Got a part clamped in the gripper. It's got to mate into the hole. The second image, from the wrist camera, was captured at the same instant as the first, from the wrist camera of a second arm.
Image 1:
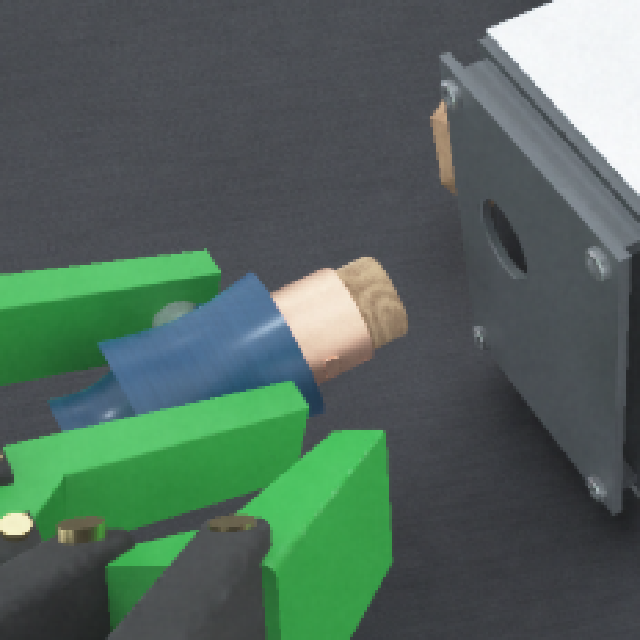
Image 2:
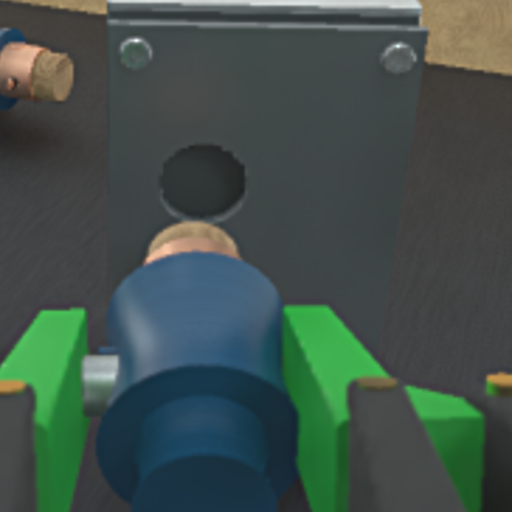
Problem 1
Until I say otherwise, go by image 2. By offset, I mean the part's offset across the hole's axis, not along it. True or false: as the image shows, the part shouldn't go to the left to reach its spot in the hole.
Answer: True
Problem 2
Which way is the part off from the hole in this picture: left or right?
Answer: left
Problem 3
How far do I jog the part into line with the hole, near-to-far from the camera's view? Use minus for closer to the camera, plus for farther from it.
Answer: -2.5 mm
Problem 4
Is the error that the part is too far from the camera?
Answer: Yes
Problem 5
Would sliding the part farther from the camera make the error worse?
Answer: Yes
